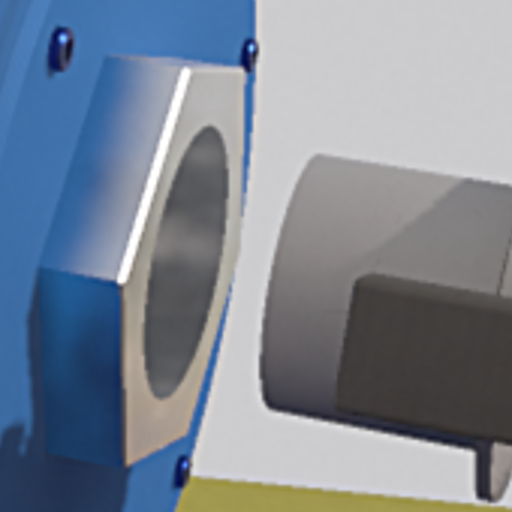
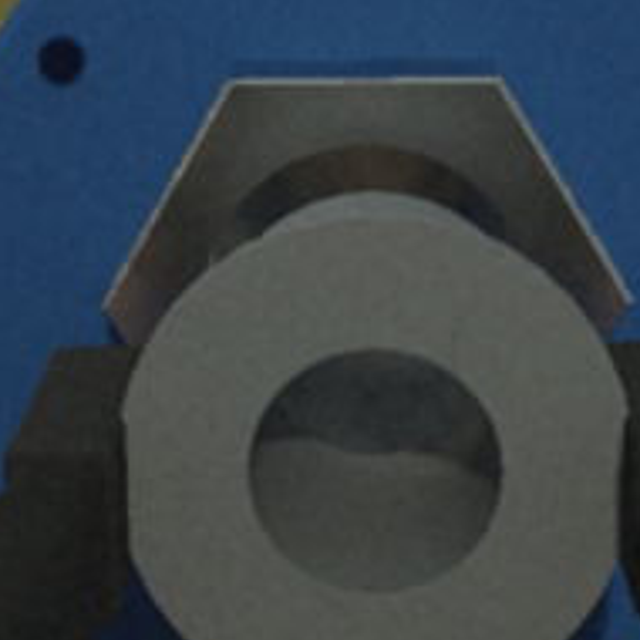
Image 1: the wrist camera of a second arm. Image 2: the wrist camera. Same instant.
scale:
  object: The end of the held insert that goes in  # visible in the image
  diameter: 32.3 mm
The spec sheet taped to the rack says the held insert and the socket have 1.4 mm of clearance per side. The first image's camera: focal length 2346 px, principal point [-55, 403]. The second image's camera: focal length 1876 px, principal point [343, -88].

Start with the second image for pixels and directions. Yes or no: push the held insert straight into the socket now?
Yes. It's lined up and straight, so slide it straight in.
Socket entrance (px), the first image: [187, 263]
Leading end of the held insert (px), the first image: [296, 282]
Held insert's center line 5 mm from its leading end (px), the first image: [335, 290]
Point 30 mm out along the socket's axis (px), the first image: [424, 306]
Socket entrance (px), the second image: [366, 305]
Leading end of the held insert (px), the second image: [373, 351]
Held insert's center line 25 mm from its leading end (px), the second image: [374, 452]
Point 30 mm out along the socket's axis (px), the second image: [367, 412]
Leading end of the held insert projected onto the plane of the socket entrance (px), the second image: [373, 306]
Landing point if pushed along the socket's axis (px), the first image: [189, 263]
